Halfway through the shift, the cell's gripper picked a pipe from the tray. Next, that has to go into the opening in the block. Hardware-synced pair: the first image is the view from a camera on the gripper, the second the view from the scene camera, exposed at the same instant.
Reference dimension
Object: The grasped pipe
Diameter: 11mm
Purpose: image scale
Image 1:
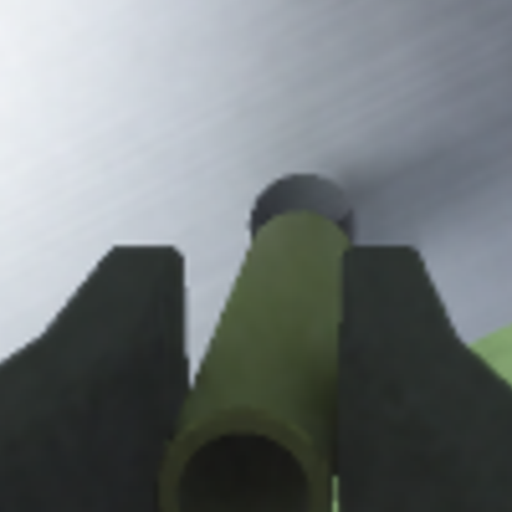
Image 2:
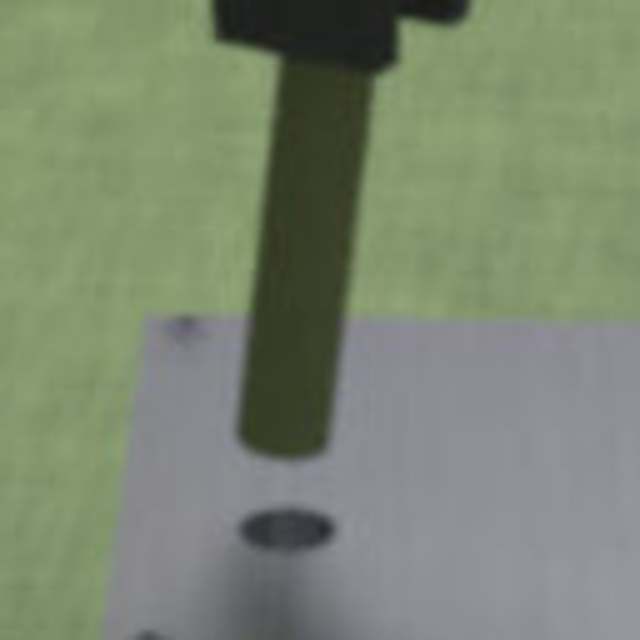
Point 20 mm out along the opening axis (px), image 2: [288, 372]
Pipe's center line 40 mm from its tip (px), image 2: [321, 120]
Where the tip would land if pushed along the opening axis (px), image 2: [282, 528]
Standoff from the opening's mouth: 11.5 mm
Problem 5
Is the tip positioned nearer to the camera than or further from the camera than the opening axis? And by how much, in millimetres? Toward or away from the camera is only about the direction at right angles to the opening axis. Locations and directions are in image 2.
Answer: Further, 0.3 mm
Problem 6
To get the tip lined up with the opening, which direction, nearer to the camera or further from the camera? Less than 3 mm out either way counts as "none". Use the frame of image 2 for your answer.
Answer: none
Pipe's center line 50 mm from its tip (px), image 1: [268, 395]
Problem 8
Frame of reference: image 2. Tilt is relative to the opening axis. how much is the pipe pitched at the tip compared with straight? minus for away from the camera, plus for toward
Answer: -2°
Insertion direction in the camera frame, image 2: [-0.03, 0.90, 0.44]
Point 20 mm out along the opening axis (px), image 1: [297, 284]
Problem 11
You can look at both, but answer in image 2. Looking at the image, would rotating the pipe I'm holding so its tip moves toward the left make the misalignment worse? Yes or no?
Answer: Yes
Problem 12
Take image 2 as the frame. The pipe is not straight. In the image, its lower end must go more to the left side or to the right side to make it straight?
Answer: right
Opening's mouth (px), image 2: [288, 529]
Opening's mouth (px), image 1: [303, 226]
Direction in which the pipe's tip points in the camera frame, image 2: [-0.14, 0.88, 0.46]
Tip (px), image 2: [282, 438]
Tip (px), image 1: [300, 265]
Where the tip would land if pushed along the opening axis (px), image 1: [304, 233]
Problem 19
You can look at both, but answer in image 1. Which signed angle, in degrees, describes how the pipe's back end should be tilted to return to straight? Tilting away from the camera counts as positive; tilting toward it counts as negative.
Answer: +6°
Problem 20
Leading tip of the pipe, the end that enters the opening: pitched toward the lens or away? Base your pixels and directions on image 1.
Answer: Away
